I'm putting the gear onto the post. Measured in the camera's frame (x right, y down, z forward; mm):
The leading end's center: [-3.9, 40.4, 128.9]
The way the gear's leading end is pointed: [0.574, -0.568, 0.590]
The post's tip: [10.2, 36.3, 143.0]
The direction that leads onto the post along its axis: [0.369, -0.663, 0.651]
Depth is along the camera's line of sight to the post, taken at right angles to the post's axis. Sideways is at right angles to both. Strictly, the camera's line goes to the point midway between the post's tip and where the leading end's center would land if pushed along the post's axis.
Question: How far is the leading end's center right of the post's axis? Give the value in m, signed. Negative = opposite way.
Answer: -0.0095
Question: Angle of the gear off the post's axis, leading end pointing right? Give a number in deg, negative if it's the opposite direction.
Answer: 13
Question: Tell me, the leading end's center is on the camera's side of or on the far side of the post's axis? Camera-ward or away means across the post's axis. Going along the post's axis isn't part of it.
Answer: camera's side
